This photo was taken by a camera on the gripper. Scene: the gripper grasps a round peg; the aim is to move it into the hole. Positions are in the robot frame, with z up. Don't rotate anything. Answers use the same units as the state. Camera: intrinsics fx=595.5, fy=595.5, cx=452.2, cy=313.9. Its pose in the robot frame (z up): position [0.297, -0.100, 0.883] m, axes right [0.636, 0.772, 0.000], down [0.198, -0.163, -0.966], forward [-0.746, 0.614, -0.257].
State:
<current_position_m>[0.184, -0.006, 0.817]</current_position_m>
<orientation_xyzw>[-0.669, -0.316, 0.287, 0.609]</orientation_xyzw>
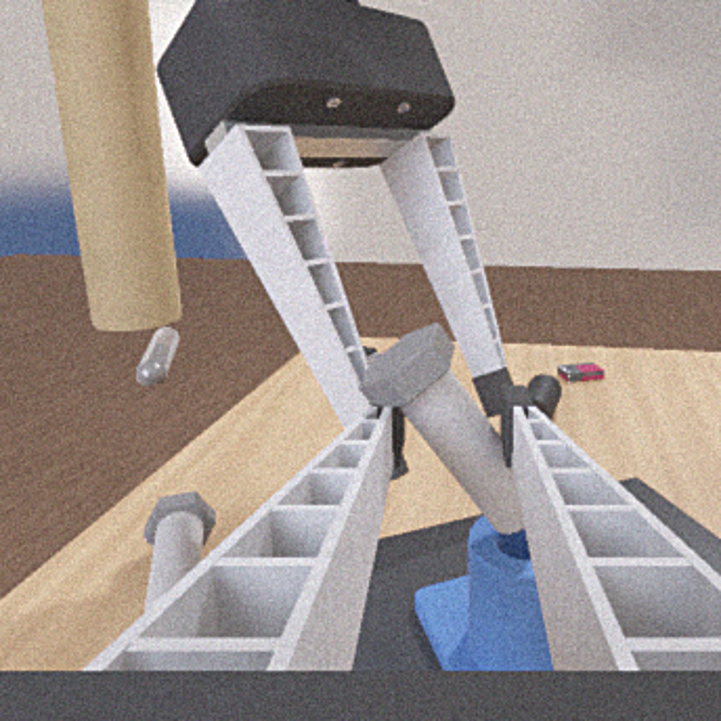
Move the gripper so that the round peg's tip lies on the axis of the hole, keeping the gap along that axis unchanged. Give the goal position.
[0.186, -0.005, 0.817]
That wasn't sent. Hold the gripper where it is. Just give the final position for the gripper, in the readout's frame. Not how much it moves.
[0.184, -0.006, 0.817]
